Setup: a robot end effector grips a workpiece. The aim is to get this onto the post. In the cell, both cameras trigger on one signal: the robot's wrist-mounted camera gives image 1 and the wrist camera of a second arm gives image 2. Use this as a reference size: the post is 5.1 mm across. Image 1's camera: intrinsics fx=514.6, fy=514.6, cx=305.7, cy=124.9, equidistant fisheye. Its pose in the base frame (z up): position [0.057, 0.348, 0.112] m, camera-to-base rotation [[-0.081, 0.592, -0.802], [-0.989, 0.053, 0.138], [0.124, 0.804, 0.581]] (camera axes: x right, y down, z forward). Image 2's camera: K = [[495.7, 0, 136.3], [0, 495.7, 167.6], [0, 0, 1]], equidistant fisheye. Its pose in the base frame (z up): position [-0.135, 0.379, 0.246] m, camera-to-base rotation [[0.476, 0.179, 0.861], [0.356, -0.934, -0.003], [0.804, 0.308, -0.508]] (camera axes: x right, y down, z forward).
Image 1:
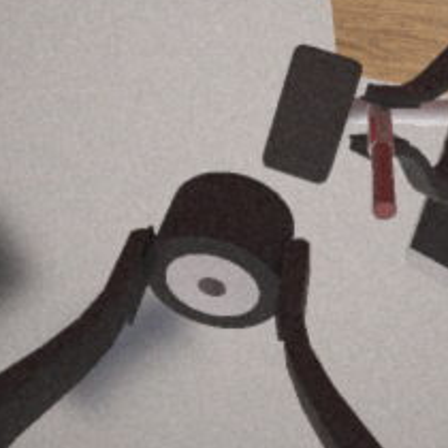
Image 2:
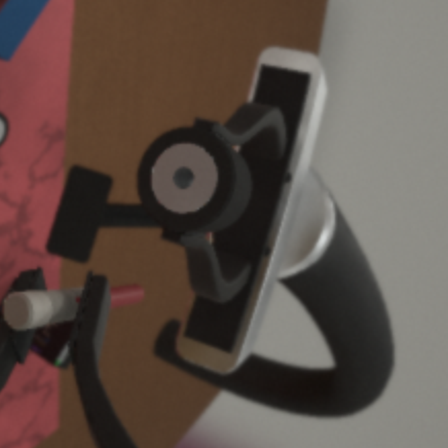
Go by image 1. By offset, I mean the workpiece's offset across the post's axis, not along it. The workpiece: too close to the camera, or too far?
Too far

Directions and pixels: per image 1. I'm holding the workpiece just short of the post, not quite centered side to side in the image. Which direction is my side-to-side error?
Leftward.

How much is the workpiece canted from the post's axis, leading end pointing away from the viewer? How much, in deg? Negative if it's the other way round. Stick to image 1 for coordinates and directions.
0
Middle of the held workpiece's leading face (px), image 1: (232, 218)
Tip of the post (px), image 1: (384, 211)
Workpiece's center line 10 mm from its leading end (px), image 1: (222, 251)
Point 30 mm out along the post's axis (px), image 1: (388, 328)
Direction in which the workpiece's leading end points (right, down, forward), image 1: [0.10, -0.54, 0.84]
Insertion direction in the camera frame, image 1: [0.09, -0.53, 0.84]
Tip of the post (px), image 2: (135, 293)
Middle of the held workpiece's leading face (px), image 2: (183, 177)
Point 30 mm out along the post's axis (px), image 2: (174, 286)
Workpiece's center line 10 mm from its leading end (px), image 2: (195, 182)
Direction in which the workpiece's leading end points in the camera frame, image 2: [-0.42, -0.14, -0.89]
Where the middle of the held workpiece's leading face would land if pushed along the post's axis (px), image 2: (182, 177)
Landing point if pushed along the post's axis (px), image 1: (233, 217)

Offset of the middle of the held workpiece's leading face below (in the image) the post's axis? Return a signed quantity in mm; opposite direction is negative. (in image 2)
-31.2

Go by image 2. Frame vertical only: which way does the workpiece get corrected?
Toward the bottom
